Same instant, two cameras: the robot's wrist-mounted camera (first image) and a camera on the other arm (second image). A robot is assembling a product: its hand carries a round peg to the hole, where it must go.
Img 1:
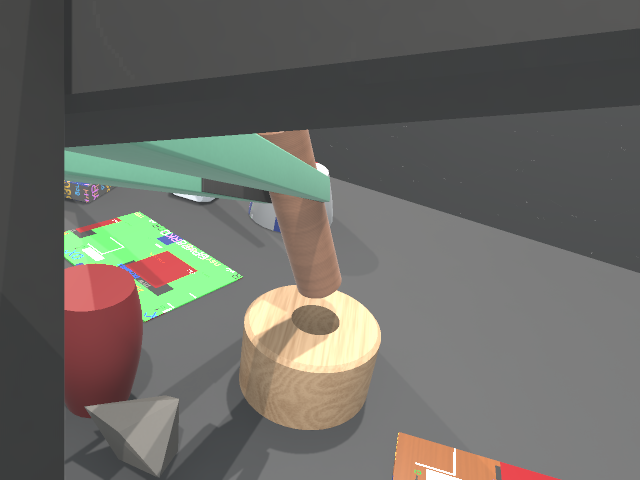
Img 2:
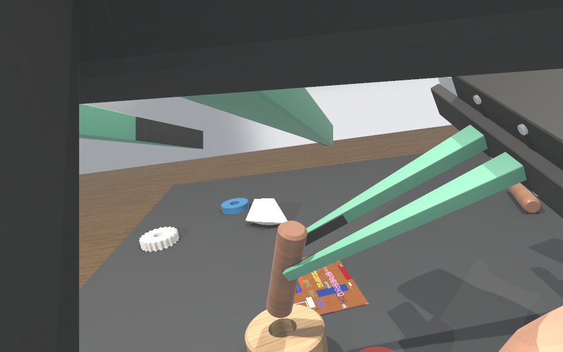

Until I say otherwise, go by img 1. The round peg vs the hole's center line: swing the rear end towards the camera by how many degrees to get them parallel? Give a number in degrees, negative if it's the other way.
-9.8
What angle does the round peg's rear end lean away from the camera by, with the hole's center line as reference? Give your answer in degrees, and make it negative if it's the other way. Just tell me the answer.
-9.8
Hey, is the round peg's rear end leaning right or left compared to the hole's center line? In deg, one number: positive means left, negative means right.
+18.6
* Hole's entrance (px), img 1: (315, 319)
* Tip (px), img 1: (320, 286)
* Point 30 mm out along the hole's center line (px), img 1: (328, 246)
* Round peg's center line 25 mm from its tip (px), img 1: (304, 227)
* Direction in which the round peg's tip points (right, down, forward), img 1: [0.19, 0.80, 0.57]
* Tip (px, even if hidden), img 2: (278, 308)
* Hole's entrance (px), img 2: (282, 327)
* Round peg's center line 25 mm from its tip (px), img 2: (284, 279)
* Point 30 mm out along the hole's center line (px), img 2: (275, 284)
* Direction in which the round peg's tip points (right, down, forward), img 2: [-0.12, 0.84, 0.52]
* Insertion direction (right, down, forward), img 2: [0.14, 0.95, 0.29]
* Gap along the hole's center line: 13.8 mm
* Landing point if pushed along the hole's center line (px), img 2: (282, 328)
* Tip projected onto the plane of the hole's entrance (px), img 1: (314, 318)
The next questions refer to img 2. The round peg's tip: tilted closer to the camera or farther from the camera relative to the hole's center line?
Farther
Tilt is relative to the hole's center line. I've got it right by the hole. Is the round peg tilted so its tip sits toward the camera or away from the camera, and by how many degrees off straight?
Tip away from the camera, 16.5°
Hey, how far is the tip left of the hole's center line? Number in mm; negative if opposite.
+0.2
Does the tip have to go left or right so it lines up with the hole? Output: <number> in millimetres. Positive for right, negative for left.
+0.2
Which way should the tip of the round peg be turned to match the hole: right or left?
Right
